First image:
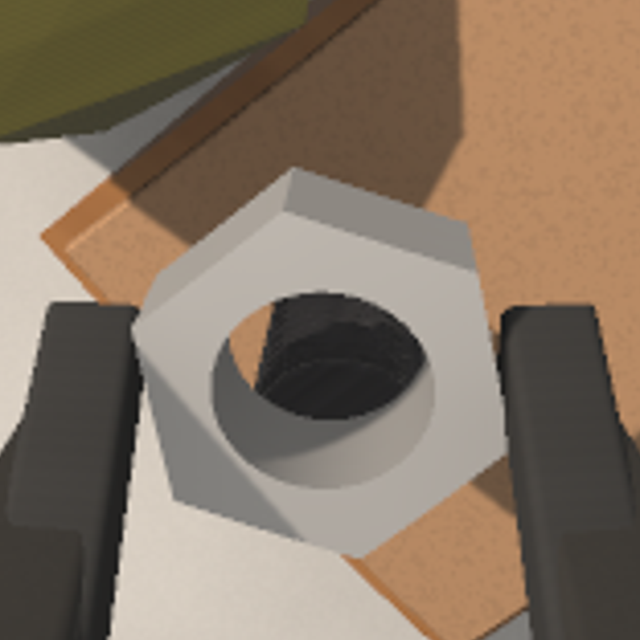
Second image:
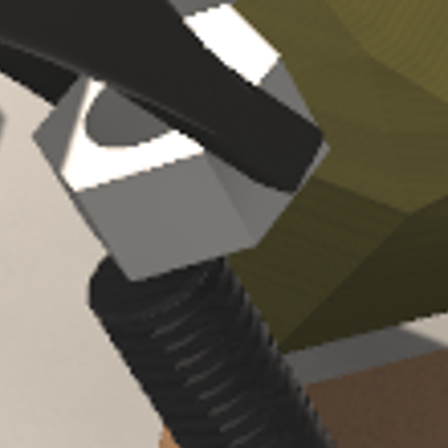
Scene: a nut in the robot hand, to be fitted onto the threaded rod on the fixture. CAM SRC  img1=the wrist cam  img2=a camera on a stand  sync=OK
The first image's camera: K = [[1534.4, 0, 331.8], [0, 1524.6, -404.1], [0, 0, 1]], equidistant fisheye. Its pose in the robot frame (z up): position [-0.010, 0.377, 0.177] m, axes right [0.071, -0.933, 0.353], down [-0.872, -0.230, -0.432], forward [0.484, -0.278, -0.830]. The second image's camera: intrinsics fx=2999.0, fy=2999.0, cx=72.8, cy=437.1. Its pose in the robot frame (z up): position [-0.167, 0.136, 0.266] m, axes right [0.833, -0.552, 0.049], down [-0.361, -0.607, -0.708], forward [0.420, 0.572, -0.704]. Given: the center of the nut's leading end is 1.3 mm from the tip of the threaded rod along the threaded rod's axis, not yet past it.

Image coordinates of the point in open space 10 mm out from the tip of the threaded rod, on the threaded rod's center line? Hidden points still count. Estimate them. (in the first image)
x=334, y=492
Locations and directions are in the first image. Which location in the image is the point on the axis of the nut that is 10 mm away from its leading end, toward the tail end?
x=324, y=375
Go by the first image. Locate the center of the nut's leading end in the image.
x=328, y=332
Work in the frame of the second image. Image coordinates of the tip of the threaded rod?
x=148, y=266
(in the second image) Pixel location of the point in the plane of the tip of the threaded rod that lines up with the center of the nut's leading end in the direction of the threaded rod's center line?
x=211, y=198
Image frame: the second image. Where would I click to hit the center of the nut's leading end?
x=206, y=189
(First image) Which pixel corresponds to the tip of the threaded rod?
x=338, y=442
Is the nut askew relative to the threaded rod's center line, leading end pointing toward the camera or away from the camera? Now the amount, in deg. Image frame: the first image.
0°
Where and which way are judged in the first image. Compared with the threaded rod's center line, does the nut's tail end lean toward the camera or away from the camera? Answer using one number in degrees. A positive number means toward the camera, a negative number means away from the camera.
0
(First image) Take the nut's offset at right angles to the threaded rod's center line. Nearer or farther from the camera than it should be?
nearer
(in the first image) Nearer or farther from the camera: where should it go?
farther
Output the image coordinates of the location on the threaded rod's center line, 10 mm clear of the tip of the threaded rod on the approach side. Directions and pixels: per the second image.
x=107, y=198
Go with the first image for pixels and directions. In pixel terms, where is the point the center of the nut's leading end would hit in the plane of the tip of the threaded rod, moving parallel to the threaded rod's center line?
x=329, y=326
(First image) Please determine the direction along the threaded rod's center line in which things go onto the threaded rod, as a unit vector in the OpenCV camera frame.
[0.03, 0.13, 0.99]
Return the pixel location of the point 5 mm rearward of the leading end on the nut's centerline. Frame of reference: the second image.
x=187, y=155
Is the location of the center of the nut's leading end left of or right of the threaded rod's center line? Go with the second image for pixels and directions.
right
